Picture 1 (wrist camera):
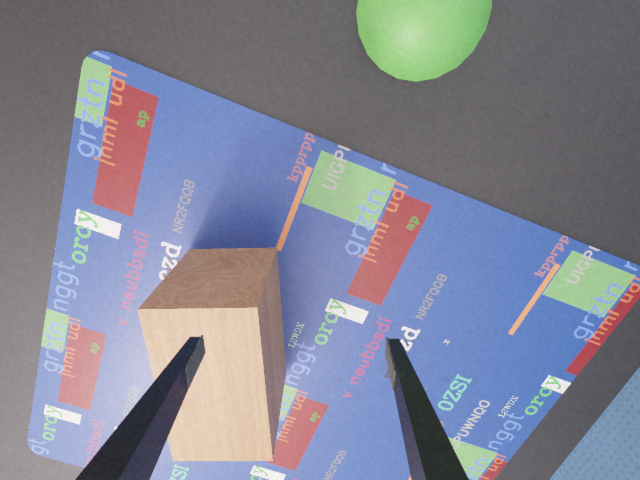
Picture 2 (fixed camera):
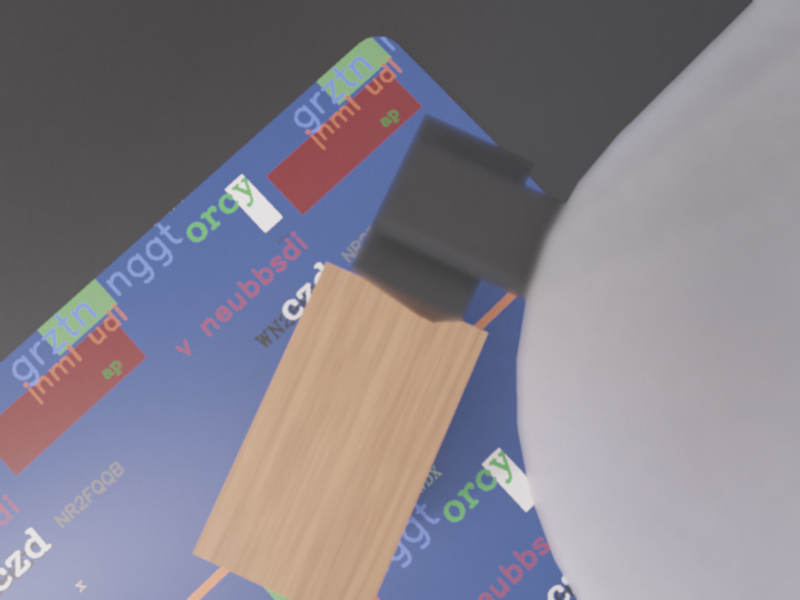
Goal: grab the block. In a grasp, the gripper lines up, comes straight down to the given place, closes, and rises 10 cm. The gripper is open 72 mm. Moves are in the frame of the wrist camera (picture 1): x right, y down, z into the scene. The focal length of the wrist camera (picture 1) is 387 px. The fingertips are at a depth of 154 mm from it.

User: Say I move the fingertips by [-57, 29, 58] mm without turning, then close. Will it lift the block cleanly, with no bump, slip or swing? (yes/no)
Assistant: no
